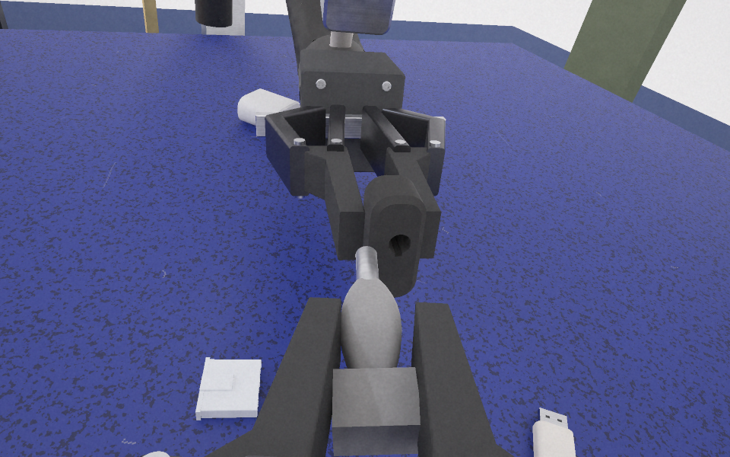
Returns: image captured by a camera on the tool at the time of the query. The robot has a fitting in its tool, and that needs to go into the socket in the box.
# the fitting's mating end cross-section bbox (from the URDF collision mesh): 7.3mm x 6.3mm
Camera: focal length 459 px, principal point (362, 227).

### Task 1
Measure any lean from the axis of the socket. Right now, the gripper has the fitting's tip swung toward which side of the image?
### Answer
Right
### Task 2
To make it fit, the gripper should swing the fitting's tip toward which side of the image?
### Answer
Left
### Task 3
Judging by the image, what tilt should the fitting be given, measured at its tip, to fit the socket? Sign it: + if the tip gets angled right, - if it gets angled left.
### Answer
-7.5°
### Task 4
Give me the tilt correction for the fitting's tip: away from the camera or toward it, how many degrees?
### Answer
Away from the camera, 5.7°
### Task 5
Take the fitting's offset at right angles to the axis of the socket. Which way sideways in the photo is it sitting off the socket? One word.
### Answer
left
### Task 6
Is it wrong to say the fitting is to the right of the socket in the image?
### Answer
Yes
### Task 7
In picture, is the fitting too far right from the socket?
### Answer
No
